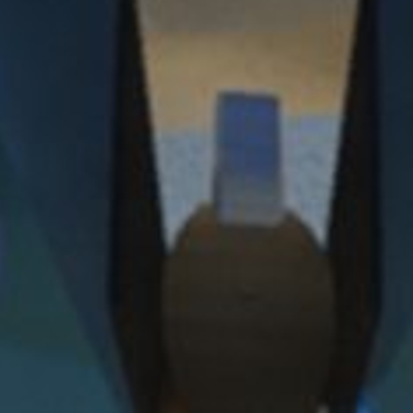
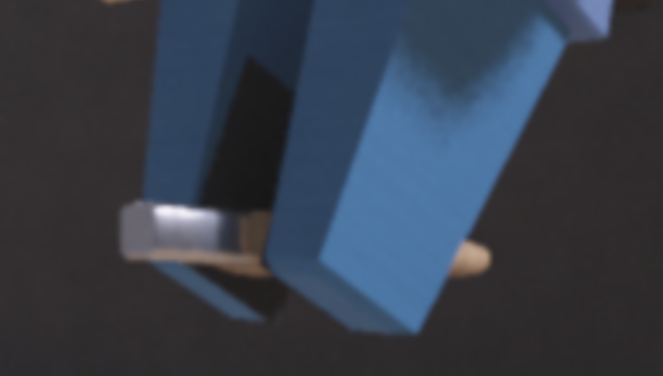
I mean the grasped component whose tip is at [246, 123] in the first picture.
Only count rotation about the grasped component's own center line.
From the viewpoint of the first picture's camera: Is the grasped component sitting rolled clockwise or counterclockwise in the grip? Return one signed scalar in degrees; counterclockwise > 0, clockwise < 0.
-5
